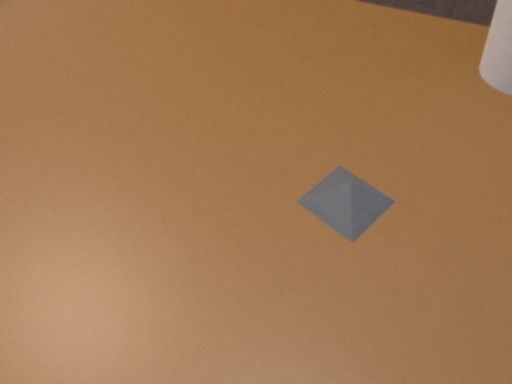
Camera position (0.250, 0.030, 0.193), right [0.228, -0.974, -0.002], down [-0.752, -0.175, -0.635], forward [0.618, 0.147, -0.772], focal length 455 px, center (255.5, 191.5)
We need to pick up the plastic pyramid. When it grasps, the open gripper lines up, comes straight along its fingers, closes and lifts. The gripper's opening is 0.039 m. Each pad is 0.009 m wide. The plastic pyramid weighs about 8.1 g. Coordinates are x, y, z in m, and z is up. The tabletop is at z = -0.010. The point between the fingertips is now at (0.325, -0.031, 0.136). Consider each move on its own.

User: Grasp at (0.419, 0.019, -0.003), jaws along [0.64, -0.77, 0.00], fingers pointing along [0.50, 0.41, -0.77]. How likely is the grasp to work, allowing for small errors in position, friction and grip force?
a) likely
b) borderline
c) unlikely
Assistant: c

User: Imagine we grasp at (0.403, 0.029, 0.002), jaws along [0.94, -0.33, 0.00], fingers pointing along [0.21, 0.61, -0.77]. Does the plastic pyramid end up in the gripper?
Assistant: No
